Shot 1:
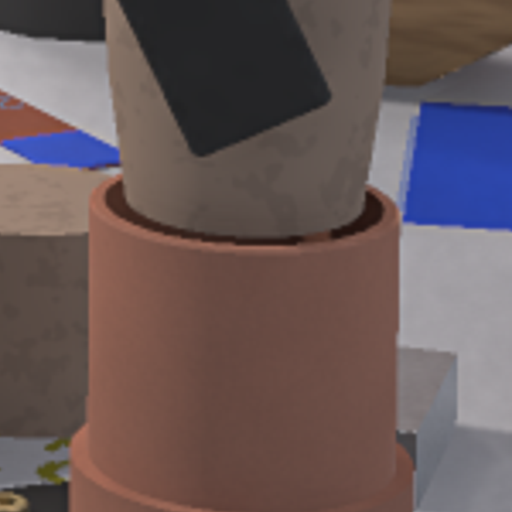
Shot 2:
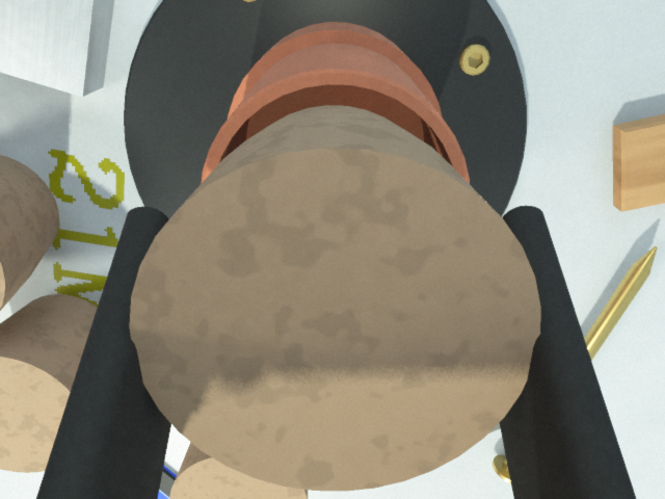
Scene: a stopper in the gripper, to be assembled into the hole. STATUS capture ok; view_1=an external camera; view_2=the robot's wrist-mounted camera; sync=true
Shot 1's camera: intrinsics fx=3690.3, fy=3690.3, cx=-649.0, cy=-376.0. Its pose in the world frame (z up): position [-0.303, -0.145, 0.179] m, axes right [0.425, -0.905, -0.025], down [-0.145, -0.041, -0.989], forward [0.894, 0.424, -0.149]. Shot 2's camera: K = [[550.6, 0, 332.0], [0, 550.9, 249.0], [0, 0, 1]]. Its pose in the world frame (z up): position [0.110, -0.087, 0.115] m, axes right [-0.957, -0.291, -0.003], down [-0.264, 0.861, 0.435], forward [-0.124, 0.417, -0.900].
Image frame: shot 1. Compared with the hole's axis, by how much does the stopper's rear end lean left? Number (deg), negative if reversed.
0
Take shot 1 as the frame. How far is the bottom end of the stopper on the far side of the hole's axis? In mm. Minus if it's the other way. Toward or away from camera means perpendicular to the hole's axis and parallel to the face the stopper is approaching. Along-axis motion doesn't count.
0.2
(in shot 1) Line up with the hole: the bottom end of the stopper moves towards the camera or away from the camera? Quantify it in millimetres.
Towards, 0.2 mm
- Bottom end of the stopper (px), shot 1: (243, 200)
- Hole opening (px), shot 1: (243, 202)
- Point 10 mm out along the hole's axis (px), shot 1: (244, 116)
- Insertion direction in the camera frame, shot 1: [0.03, 0.99, 0.15]
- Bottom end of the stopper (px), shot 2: (333, 210)
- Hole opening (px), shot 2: (335, 210)
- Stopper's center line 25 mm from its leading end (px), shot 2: (335, 319)
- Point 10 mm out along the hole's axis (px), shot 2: (335, 243)
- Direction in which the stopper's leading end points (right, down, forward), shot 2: [0.00, -0.44, 0.90]
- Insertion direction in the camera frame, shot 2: [0.00, -0.44, 0.90]
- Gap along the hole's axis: 0.2 mm
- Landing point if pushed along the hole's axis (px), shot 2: (333, 209)
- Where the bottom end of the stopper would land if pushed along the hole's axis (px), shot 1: (243, 202)
